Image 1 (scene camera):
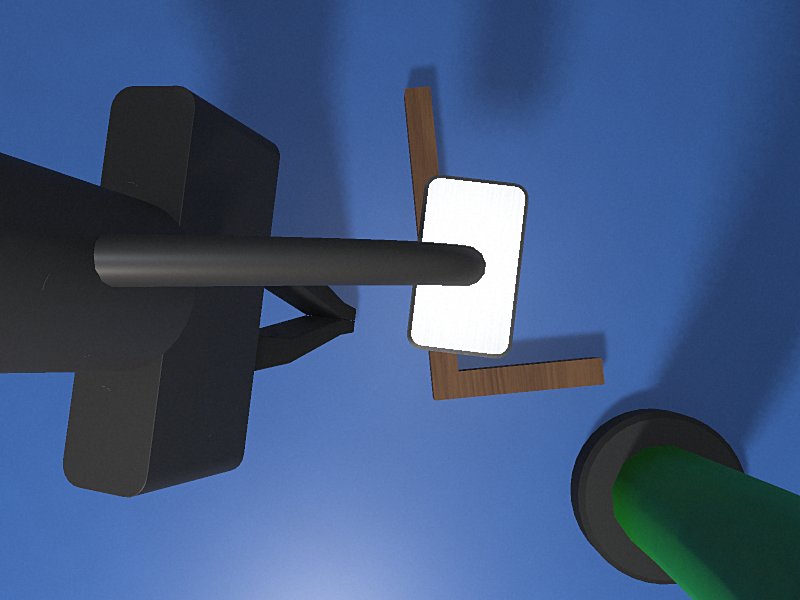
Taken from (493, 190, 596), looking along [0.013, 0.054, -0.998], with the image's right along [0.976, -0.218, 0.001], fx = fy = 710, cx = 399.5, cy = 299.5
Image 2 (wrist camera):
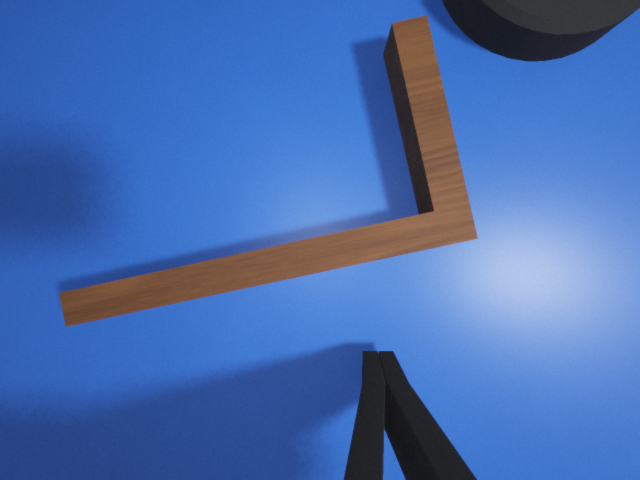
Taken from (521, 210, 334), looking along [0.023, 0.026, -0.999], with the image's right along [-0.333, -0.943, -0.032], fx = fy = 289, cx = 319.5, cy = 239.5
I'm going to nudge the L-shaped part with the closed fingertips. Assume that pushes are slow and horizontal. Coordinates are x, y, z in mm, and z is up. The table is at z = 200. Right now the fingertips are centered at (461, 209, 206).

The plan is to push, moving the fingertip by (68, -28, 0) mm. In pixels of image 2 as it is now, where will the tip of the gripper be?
(384, 203)

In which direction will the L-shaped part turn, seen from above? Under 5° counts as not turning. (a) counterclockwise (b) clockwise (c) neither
a

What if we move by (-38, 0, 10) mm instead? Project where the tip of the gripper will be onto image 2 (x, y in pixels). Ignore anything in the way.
(413, 474)

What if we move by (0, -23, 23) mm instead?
(449, 380)
